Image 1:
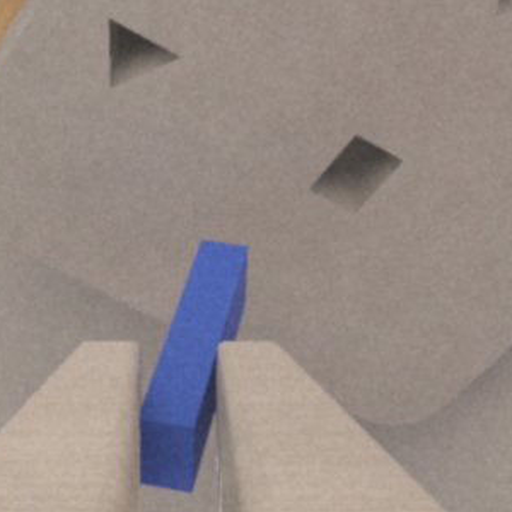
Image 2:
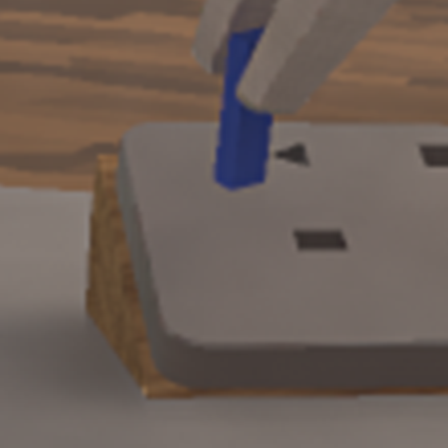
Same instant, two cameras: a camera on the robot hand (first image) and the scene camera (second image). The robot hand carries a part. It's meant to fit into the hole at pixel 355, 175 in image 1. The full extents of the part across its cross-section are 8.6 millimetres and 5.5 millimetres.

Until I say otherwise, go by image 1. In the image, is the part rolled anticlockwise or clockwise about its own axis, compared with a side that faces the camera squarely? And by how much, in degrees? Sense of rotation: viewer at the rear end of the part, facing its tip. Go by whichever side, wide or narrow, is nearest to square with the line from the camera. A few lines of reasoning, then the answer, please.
Across its tip, its midline runs from [200, 269] to [246, 275]
Square to the camera, that would run from [201, 265] to [245, 279]
So it's rolled about 13° anticlockwise
=> 13 degrees anticlockwise
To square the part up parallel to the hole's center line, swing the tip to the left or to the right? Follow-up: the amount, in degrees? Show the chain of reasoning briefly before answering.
Tip at [223, 272]
30 mm back along its center line: [165, 455]
If it were straight, that would be at [206, 481]
The difference has a component of 40.5 px to the left
At about 10.3 px/mm, that's 40.5 / 10.3 = 3.9 mm
Its rear end leans asin(3.9 / 30) = 7° that way, so its tip points to the right
=> 7 degrees left
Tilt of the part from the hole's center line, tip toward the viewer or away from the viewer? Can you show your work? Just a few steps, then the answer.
Tip at [223, 272]
30 mm back along its center line: [165, 455]
If it were straight, that would be at [206, 481]
The difference has a component of 20.1 px toward the viewer
At about 6.81 px/mm, that's 20.1 / 6.81 = 3.0 mm
Its rear end leans asin(3.0 / 30) = 6° that way, so its tip points away from the viewer
=> Away
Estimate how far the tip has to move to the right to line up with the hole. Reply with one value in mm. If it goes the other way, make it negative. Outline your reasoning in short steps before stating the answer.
Tip at [223, 272], hole at [355, 175]
Gap along the axis ≈ 7.9 mm
Pushed straight in, it lands at [227, 229]
Its miss has a component of 127.2 px to the left
Scale that way ≈ 8.34 px/mm
Offset = 127.2 / 8.34 = 15.3 mm
=> 15.3
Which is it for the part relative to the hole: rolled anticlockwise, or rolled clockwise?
Anticlockwise
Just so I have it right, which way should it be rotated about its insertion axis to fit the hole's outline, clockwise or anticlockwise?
Clockwise
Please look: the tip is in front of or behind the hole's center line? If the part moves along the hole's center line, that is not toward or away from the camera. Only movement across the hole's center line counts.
Behind
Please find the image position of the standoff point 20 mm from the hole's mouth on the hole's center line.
[362, 292]
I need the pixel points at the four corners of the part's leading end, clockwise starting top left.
[201, 239], [248, 246], [245, 304], [199, 297]
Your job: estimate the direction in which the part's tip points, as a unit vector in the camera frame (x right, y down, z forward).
[0.23, -0.47, 0.85]
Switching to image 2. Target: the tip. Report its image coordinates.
[239, 181]
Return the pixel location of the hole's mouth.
[320, 240]
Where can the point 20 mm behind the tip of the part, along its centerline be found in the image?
[250, 84]
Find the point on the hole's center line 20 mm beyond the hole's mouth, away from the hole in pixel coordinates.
[334, 151]
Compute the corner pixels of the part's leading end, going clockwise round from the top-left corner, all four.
[212, 180], [246, 172], [265, 182], [231, 191]
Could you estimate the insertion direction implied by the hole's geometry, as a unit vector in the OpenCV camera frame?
[-0.15, 0.92, 0.37]
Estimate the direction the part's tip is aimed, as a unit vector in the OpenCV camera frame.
[-0.13, 0.97, 0.21]
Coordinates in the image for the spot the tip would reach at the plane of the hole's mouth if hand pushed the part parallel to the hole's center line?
[234, 216]
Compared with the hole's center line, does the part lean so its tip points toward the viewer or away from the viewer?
Toward
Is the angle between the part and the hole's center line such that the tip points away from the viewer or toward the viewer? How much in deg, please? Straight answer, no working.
9 degrees toward
